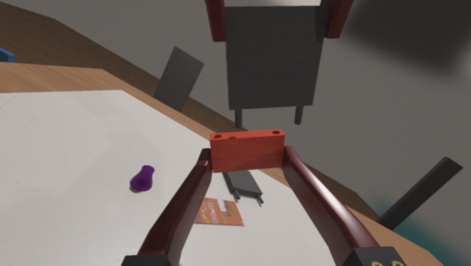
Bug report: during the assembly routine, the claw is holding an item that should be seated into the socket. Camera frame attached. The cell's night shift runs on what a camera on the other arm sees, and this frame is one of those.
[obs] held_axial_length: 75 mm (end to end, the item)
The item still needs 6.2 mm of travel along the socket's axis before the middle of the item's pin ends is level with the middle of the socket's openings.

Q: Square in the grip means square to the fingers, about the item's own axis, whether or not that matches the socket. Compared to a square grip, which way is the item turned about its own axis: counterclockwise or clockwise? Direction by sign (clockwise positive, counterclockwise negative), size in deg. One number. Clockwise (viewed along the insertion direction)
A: 0
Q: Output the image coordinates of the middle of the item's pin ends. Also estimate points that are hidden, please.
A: x=268, y=125
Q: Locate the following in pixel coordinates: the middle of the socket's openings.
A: x=246, y=134
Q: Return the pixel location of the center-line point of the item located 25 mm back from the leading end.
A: x=270, y=93
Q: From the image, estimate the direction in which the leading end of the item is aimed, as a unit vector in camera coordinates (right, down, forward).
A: [0.02, 0.89, 0.45]
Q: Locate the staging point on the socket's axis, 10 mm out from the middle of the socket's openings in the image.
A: x=246, y=122
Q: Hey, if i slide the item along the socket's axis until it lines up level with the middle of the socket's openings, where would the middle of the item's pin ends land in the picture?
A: x=268, y=132
